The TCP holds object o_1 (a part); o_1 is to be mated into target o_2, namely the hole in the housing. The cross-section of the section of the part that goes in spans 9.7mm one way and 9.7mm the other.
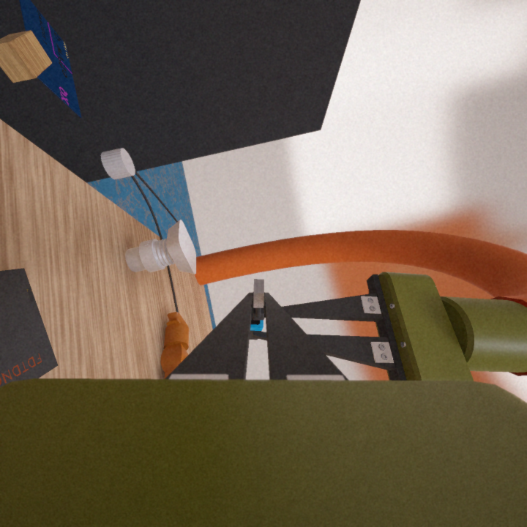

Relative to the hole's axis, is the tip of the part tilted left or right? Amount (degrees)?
Right, 10°
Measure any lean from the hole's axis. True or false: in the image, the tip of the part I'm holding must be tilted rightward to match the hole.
False
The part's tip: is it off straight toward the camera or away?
Toward, by 11°.
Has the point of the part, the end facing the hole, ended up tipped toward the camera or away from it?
Toward the camera
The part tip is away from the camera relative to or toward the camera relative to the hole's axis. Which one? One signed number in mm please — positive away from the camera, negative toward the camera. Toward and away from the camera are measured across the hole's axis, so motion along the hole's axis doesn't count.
-0.4
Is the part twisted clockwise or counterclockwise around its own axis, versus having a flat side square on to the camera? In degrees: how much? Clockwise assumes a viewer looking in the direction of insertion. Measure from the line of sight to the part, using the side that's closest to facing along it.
0°
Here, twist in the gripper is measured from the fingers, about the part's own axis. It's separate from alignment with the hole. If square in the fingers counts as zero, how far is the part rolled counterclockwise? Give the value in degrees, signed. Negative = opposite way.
0
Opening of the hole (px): [254, 318]
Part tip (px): [258, 315]
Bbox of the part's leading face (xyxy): [252, 310, 264, 320]
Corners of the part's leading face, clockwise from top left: [252, 310], [264, 310], [264, 320], [252, 320]
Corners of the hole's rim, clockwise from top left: [248, 312], [260, 313], [260, 324], [248, 324]
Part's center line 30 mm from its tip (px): [258, 291]
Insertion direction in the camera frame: [-0.14, 0.51, 0.85]
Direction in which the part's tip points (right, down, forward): [-0.02, 0.70, 0.71]
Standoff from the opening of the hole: 12.4 mm
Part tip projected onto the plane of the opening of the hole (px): [256, 320]
